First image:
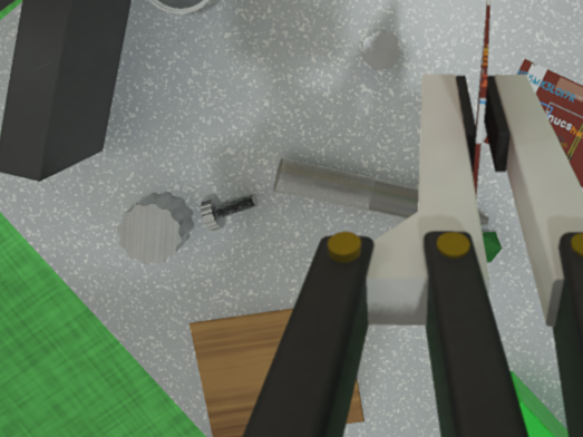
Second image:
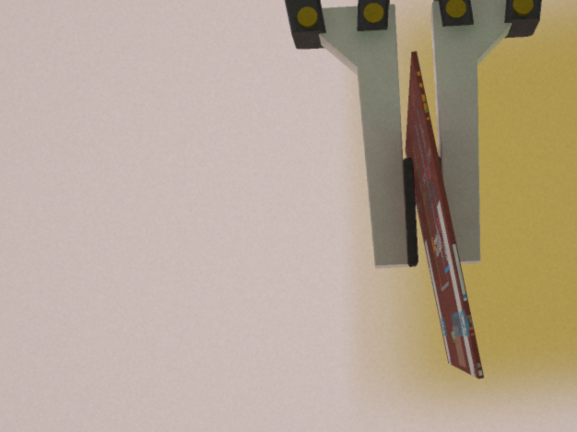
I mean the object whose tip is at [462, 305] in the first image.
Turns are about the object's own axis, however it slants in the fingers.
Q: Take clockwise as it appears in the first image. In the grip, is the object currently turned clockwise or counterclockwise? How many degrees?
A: clockwise, 8°

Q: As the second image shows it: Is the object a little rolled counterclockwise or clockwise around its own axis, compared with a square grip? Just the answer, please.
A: counterclockwise

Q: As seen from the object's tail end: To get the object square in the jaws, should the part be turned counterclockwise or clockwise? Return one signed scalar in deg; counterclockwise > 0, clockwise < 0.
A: 8
